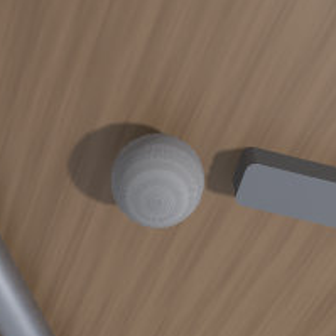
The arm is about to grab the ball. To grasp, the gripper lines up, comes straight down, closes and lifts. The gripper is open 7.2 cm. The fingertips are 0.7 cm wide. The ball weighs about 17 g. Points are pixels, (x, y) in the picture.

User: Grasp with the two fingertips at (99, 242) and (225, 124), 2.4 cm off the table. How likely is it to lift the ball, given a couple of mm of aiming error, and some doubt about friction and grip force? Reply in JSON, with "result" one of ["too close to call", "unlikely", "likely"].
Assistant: {"result": "too close to call"}
